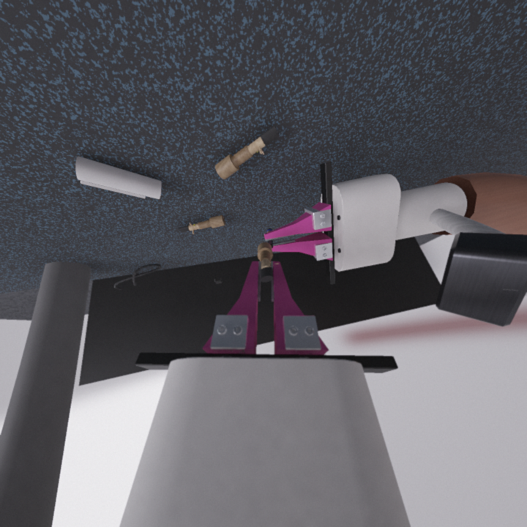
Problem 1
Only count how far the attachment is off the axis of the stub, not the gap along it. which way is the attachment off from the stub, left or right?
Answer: left

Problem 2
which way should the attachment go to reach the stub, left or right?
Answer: right

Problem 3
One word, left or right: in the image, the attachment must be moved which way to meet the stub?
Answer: right

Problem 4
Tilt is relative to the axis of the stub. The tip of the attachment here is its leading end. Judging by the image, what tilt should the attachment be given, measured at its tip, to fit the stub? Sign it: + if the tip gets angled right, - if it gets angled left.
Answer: 2°

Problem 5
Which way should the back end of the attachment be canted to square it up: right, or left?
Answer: It should be canted left.

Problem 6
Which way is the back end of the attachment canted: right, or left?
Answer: It's canted right.
